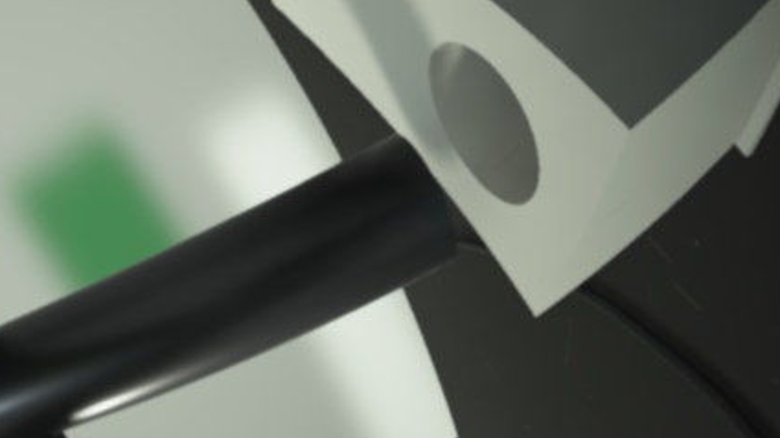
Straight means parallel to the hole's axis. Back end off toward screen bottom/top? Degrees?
Toward screen top, 3°
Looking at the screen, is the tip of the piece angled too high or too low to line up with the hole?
Too low
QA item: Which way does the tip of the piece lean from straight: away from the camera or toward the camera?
The tip leans 6° toward the camera.
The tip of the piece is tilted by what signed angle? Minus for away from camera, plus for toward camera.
+6°
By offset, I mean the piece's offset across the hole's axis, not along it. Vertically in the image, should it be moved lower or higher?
Higher
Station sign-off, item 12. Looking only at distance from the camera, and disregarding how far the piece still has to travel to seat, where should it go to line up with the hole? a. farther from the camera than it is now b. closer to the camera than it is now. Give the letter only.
b
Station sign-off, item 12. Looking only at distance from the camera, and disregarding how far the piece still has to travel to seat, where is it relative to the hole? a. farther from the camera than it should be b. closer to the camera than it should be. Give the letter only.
a
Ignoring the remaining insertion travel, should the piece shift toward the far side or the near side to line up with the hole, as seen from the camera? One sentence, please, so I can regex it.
It should shift toward the near side.
